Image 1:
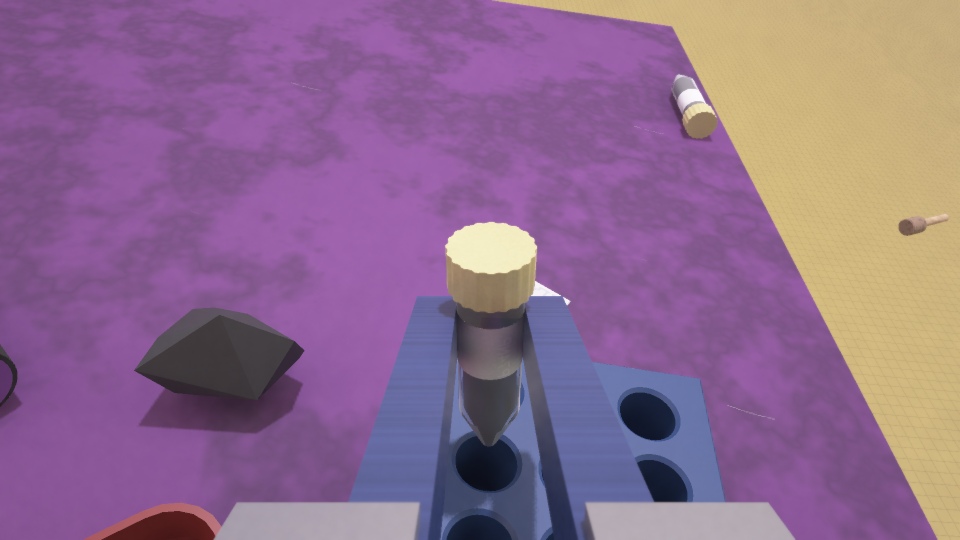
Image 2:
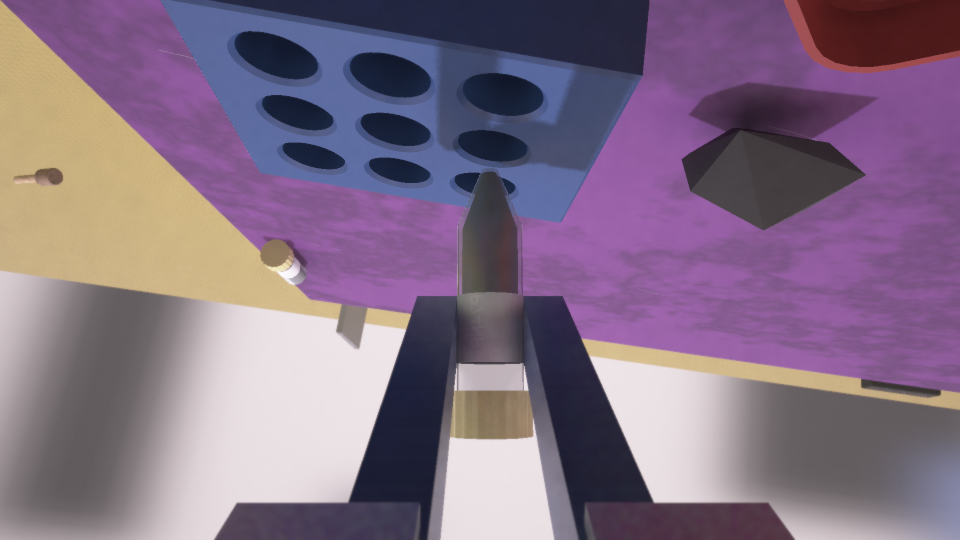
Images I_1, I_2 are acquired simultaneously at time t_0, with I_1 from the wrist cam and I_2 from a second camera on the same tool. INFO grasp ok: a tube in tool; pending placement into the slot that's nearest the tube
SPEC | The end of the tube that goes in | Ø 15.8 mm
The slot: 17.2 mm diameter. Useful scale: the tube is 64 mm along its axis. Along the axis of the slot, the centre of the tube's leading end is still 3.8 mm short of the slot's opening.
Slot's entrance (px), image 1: (487, 460)
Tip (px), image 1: (488, 440)
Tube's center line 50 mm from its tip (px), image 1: (490, 297)
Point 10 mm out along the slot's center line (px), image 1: (492, 439)
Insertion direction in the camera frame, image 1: [-0.15, 0.72, 0.67]
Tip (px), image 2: (489, 170)
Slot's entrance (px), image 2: (491, 150)
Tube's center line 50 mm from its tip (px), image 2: (490, 375)
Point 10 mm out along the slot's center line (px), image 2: (486, 187)
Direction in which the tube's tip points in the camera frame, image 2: [0.00, -0.99, 0.17]
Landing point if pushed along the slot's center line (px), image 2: (491, 156)
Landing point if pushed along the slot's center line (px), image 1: (486, 448)

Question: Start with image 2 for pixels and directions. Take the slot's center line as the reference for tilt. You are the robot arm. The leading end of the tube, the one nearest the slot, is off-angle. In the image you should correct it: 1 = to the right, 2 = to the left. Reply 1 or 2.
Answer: 1

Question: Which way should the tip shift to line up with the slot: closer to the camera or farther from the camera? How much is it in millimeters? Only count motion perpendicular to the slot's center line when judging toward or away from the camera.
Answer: Closer, 3.7 mm

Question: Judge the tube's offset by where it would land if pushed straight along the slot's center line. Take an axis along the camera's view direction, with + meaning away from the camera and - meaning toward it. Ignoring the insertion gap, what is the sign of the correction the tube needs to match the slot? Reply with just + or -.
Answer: -

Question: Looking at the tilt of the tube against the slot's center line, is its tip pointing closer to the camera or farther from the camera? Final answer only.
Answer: Closer

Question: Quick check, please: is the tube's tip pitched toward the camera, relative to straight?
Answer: Yes

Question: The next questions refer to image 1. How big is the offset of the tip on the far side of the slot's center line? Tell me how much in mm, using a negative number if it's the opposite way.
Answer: +3.5

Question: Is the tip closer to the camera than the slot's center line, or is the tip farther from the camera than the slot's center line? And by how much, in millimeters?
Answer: Farther, 3.5 mm
